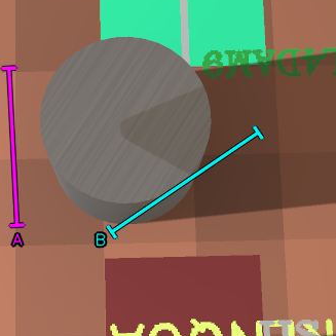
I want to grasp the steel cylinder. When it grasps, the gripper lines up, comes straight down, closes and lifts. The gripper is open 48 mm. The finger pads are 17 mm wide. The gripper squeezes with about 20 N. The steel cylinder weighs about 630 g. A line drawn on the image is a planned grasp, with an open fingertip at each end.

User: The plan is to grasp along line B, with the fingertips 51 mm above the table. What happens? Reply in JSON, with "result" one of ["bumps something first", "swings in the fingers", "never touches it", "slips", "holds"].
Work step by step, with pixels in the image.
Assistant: Open fingertips: (111, 231) and (258, 132)
Way in: clear.
Between the pads: nothing. They close 6 mm short of it.
Answer: {"result": "never touches it"}
